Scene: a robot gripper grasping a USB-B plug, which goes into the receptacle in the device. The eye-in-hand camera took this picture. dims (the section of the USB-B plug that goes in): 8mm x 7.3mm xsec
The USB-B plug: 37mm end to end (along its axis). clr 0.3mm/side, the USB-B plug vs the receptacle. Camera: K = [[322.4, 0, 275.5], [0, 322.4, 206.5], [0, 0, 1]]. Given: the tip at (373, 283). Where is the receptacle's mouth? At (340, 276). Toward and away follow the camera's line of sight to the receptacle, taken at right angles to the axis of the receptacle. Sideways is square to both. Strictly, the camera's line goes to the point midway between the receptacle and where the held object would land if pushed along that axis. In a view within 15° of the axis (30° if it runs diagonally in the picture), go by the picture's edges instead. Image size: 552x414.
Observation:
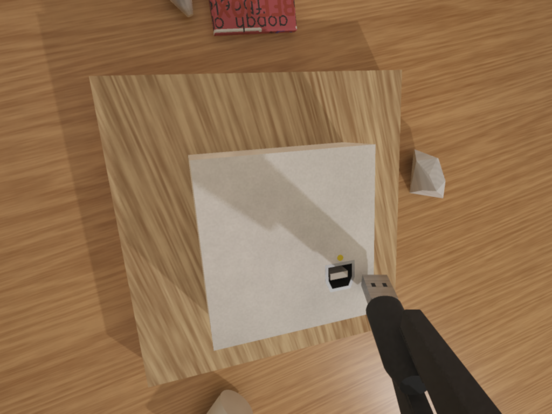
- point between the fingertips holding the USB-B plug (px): (404, 342)
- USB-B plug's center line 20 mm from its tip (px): (391, 328)
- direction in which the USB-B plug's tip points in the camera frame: [0.02, -0.41, 0.91]
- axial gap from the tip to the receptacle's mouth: 3 mm
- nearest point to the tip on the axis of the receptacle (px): (344, 280)
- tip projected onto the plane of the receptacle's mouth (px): (368, 279)
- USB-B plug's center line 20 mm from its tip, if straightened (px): (413, 314)
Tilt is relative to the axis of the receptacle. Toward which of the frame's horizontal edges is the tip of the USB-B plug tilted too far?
Toward the top edge
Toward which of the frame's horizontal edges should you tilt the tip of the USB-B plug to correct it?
Toward the bottom edge
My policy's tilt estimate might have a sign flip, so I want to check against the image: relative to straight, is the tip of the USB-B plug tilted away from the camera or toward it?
The tip is tilted away from the camera.
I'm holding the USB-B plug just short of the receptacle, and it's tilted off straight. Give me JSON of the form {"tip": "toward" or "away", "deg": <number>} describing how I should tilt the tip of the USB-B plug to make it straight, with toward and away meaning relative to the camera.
{"tip": "toward", "deg": 5}
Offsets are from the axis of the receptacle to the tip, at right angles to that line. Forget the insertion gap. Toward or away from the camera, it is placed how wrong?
Too far away from the camera
